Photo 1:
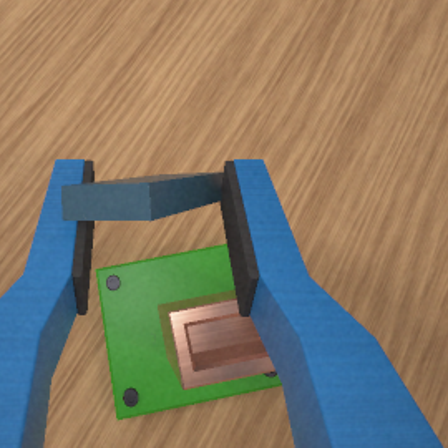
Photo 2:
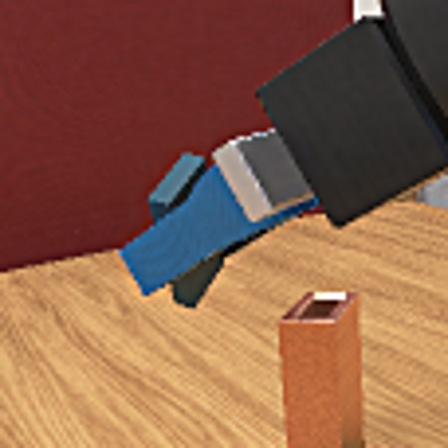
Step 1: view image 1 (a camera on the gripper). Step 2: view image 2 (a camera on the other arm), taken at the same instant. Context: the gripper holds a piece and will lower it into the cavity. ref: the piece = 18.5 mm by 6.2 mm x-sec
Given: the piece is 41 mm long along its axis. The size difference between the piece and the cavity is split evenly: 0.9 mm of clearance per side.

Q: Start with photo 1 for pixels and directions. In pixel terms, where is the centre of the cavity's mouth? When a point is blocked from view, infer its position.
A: [235, 337]

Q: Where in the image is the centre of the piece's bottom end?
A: [193, 185]

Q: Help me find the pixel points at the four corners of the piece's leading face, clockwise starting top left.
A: [159, 174], [228, 171], [231, 198], [161, 199]

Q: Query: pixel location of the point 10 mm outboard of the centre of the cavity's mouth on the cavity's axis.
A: [244, 342]

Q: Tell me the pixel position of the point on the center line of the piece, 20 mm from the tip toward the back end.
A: [156, 192]

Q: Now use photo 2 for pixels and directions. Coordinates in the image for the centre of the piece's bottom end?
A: [200, 283]

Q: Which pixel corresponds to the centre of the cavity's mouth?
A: [319, 305]

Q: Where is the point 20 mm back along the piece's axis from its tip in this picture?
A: [189, 234]

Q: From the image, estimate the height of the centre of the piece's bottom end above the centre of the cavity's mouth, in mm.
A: 6.6

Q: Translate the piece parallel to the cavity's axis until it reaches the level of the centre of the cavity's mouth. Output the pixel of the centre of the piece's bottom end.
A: [202, 305]

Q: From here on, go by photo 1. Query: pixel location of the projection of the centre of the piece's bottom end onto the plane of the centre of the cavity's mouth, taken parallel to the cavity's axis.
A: [190, 190]

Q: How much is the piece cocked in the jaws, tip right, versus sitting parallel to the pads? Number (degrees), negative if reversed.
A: 29

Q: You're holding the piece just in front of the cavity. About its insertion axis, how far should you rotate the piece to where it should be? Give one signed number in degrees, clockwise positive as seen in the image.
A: -11°

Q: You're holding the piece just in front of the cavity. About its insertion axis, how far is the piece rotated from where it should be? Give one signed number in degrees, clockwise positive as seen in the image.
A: +11°

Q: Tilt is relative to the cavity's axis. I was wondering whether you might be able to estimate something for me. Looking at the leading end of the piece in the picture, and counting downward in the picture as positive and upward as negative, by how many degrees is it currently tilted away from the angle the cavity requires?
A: -13°

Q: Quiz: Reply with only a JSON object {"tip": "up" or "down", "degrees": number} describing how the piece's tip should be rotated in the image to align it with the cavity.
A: {"tip": "down", "degrees": 13}

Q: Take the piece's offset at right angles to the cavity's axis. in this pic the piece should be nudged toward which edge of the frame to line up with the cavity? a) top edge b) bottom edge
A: b

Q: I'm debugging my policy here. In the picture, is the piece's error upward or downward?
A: Upward

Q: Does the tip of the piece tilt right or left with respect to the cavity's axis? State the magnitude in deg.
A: 30 deg right

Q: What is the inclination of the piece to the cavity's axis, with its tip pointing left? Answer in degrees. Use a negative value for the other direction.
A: -30
